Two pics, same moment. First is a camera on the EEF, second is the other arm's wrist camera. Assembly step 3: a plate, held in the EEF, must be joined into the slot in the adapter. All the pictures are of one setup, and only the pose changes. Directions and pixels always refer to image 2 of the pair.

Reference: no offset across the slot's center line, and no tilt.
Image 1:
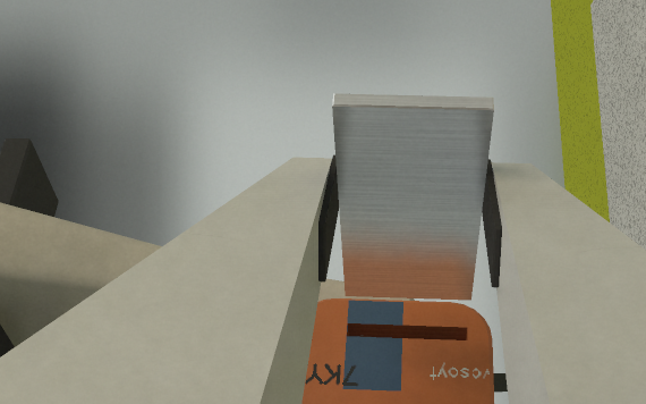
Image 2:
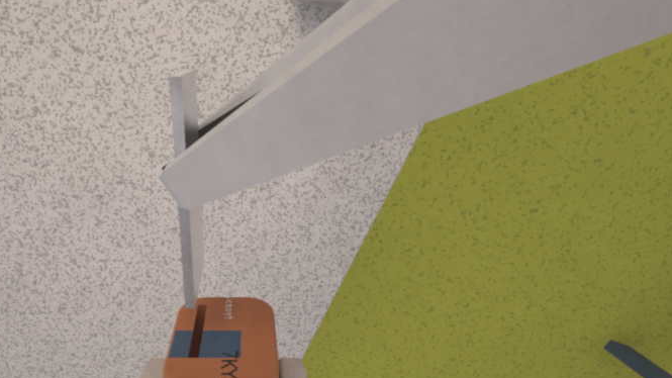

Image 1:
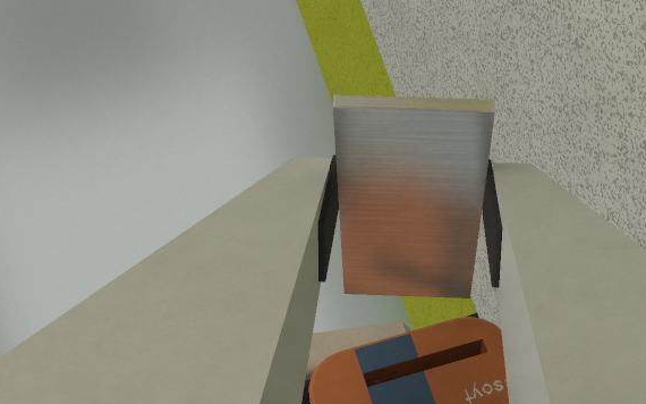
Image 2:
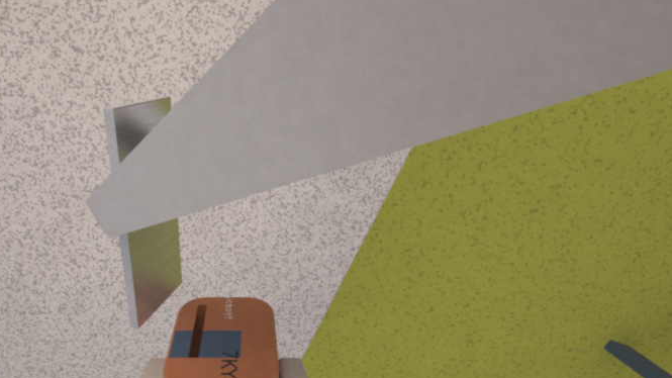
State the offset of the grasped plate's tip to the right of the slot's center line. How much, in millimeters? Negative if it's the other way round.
-9.4
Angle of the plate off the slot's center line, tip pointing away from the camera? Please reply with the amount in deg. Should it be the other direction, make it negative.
0
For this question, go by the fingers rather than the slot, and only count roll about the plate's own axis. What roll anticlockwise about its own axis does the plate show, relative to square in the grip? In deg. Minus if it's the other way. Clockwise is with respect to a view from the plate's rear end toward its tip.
0
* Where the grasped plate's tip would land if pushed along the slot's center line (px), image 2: (161, 329)

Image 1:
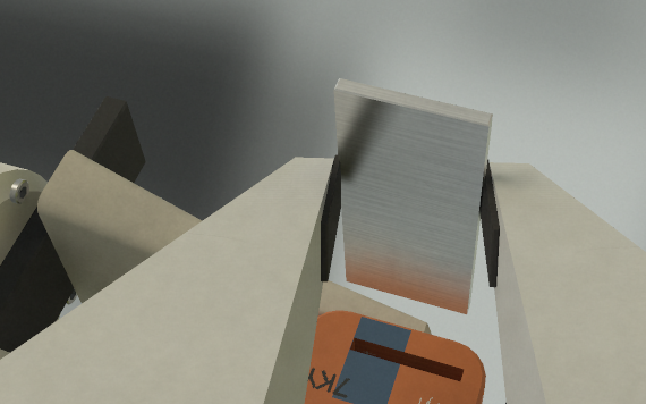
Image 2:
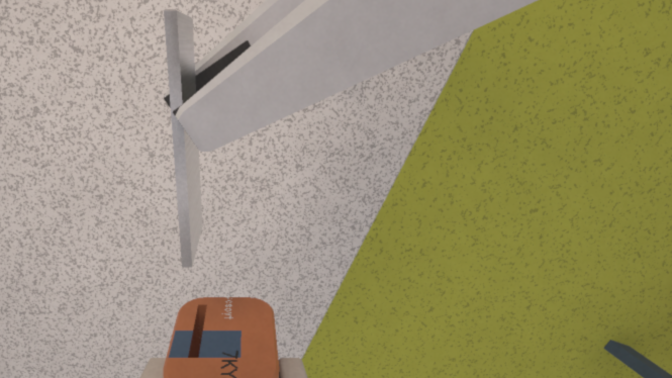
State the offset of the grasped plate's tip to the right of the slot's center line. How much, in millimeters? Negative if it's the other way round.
-0.1
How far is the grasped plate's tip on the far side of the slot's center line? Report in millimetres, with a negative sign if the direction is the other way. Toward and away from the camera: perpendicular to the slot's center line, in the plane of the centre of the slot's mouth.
-0.1
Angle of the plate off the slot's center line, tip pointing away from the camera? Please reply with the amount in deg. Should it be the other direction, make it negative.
0
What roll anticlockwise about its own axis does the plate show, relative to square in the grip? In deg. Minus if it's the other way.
-15
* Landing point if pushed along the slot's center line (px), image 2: (198, 329)

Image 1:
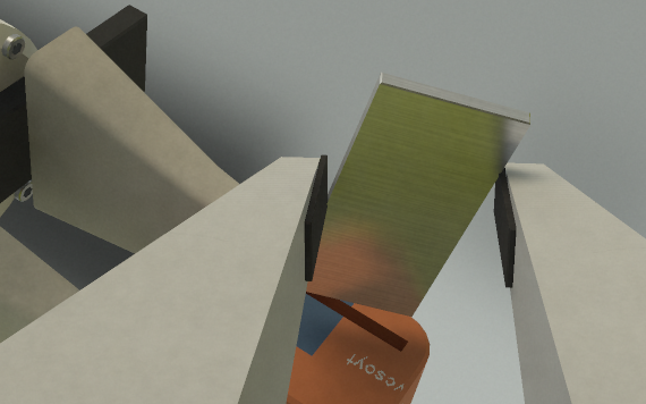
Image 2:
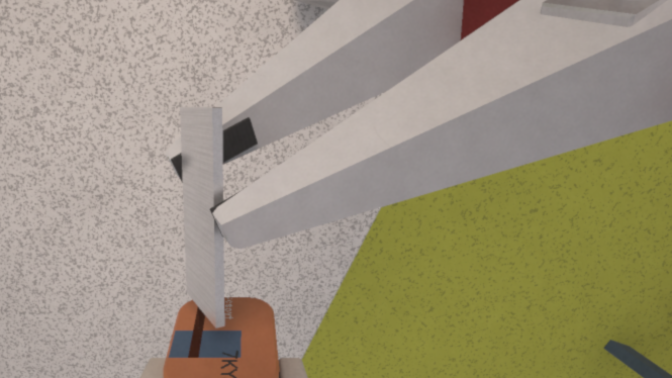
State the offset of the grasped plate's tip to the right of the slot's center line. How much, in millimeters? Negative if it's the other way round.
1.7
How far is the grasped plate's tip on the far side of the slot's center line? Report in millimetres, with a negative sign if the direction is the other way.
-0.4
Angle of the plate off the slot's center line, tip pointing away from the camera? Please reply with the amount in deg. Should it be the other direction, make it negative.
-8
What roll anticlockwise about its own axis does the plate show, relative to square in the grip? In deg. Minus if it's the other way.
-2
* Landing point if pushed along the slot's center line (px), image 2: (205, 329)

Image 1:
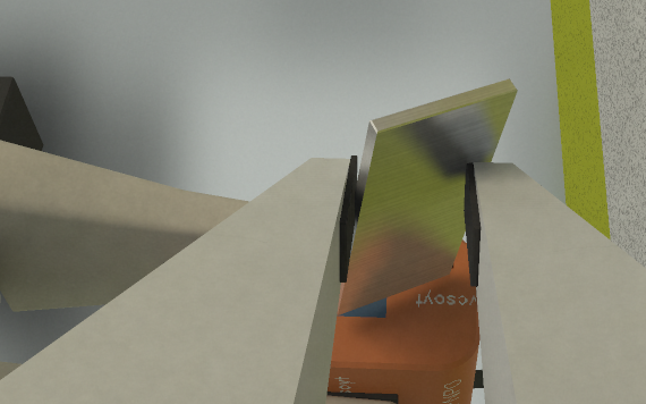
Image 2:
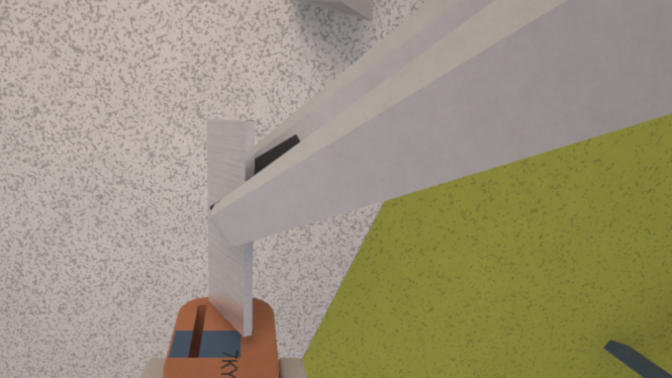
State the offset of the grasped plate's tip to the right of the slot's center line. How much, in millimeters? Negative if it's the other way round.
7.8
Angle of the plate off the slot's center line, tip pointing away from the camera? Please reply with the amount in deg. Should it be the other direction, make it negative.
-8
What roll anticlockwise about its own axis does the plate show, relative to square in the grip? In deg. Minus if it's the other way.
28
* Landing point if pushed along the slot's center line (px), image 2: (228, 328)

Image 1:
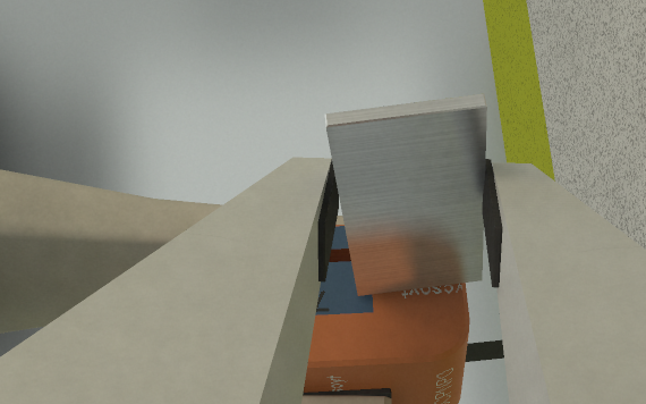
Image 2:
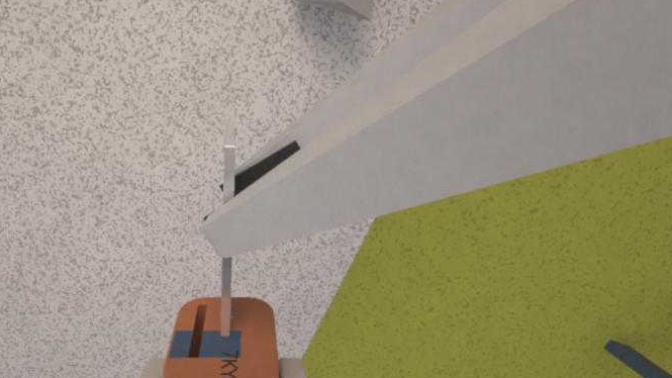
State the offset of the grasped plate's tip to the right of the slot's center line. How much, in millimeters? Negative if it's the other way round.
7.2
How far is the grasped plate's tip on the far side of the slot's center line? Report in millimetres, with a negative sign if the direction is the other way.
6.3
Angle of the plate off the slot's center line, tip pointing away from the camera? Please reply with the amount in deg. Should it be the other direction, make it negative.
4
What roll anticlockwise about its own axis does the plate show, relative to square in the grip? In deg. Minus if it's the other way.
8
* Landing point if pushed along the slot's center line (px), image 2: (225, 312)
